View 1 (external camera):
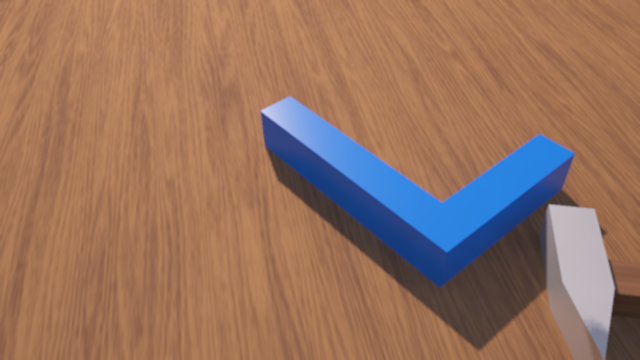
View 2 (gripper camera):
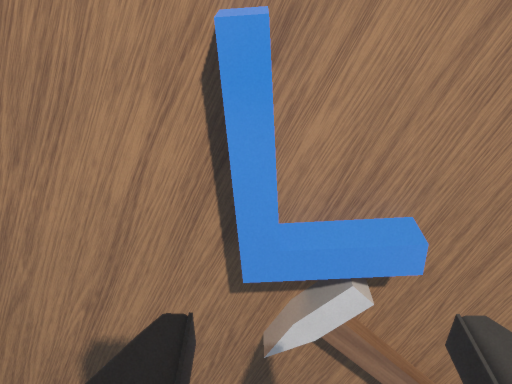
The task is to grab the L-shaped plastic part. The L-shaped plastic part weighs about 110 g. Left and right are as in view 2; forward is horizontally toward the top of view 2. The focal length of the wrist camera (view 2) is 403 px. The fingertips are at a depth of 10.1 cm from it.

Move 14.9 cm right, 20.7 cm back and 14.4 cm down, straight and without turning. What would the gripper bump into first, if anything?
The hammer
